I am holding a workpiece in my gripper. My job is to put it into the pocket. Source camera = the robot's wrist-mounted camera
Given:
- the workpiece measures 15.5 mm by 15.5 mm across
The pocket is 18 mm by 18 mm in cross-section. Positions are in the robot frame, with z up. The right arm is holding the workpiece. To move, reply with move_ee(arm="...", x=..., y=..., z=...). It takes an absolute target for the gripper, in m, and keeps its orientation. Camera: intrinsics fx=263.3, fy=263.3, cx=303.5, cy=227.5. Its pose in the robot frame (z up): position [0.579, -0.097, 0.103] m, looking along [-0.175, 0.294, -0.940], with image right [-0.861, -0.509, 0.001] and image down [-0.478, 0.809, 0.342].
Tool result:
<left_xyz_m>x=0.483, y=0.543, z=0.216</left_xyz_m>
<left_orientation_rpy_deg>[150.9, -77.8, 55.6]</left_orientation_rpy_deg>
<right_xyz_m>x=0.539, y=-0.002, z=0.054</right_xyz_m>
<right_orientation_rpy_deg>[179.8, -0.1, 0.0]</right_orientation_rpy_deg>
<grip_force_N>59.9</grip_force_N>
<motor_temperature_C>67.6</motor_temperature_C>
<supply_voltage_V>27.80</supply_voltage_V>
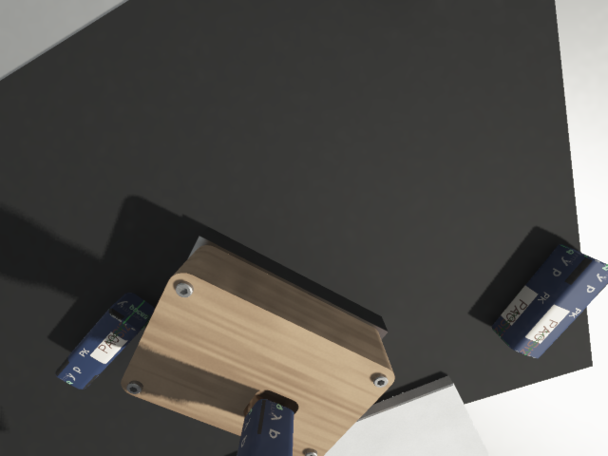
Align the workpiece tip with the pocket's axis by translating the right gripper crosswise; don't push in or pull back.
move_ee(arm="right", x=0.539, y=-0.002, z=0.054)

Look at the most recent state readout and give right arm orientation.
[179.8, -0.1, 0.0]
